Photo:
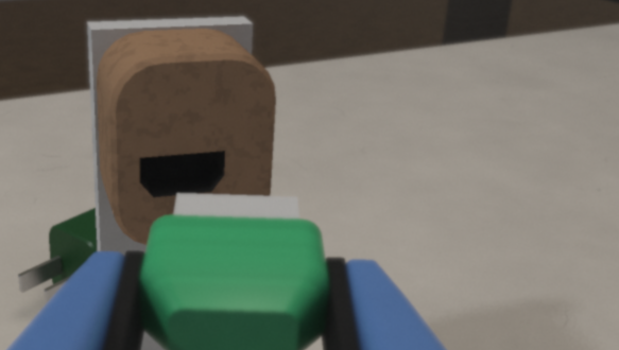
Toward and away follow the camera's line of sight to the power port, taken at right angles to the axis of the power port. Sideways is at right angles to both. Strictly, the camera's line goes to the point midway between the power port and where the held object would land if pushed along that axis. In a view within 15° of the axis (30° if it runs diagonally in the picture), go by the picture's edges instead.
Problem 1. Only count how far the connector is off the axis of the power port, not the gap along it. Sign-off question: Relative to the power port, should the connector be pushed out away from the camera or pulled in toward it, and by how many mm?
Out away from the camera, 13 mm

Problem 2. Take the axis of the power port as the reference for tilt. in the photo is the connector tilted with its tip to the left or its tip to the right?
right

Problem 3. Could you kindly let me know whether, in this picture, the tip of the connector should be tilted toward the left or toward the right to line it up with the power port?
The tip should be tilted toward the left.

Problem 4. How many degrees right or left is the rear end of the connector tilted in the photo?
17° left.
